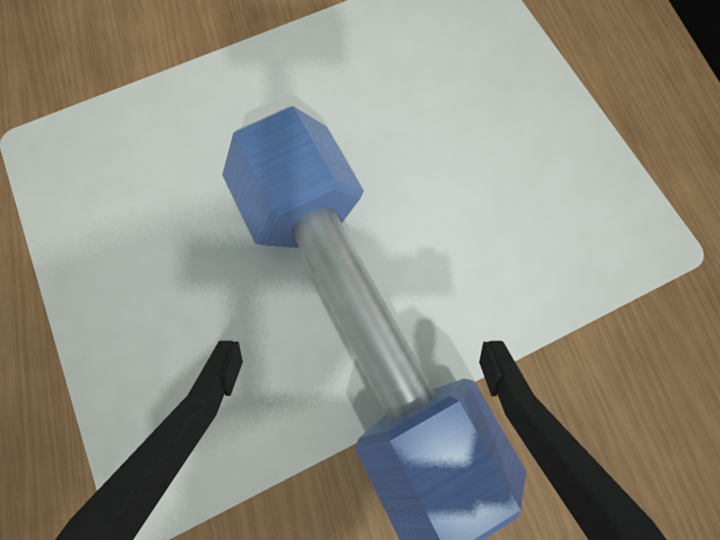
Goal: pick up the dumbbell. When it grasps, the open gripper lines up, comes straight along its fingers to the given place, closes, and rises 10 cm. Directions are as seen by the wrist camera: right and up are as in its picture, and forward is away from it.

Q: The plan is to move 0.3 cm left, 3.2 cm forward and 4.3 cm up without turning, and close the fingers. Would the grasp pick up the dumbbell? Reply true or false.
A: false

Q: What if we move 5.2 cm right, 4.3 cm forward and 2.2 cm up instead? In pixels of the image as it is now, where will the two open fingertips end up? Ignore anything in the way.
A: [375, 288] and [561, 288]

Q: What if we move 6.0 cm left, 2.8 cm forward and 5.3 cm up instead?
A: [126, 219] and [327, 219]
